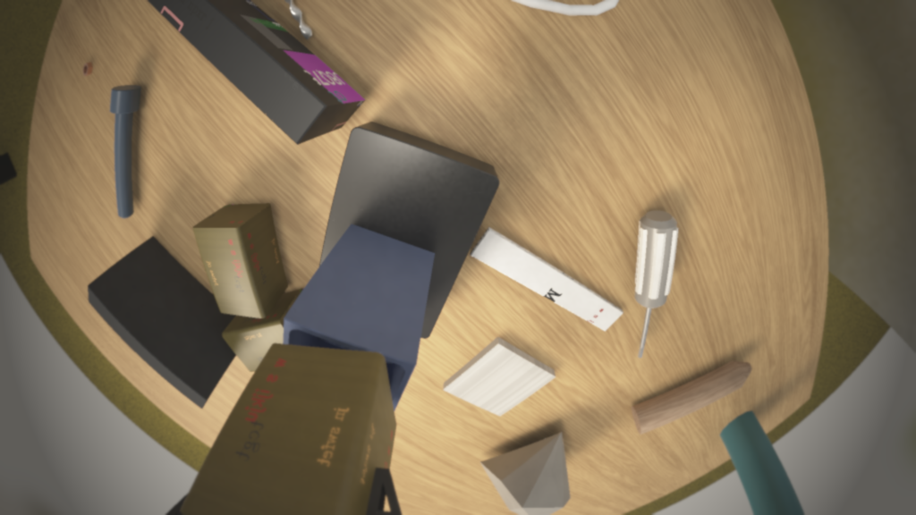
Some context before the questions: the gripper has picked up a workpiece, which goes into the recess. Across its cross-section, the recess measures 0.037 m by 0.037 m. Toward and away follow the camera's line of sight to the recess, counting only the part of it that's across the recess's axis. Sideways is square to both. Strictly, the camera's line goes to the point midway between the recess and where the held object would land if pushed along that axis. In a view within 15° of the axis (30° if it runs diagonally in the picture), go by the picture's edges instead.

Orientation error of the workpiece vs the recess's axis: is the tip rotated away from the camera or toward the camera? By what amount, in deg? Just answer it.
Away, 3°
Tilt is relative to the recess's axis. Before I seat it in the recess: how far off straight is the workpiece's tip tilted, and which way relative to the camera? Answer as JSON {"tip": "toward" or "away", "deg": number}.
{"tip": "away", "deg": 3}
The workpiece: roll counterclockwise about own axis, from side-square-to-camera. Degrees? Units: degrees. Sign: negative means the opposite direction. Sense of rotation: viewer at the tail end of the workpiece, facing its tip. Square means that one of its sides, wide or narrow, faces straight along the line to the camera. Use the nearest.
25
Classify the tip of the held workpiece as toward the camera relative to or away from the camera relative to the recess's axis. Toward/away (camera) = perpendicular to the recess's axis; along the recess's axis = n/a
Toward
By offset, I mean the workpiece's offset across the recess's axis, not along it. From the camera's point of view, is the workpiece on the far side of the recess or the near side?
The near side
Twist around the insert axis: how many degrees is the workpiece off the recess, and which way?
21°, counterclockwise
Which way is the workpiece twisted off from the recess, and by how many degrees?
Counterclockwise, 21°
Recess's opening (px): [339, 383]
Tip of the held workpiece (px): [335, 390]
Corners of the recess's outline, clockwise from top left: [289, 325], [407, 367], [381, 426], [286, 394]
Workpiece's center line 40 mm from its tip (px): [296, 508]
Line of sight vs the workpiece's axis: 53°
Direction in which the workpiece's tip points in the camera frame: [0.00, -0.44, 0.90]
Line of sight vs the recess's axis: 54°
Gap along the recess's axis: 6 mm
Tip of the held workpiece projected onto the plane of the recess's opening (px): [341, 375]
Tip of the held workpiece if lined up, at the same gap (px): [334, 398]
